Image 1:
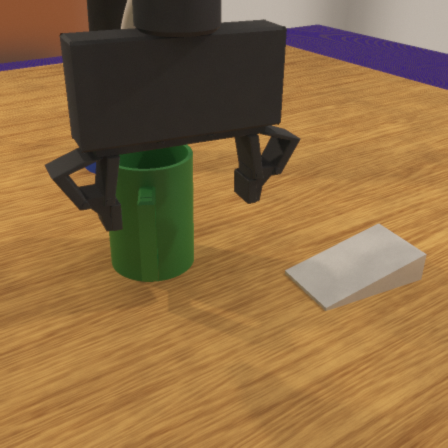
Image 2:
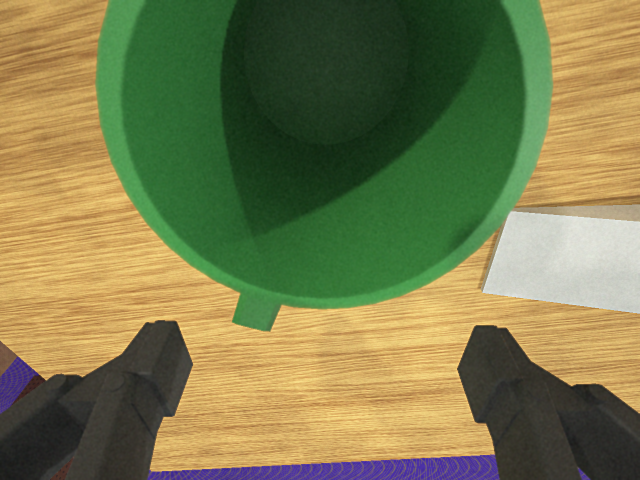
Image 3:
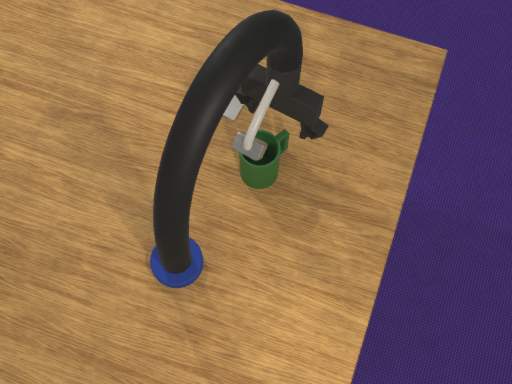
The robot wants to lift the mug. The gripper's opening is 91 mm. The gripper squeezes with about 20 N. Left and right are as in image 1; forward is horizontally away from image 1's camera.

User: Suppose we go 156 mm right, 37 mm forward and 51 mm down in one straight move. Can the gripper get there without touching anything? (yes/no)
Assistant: yes
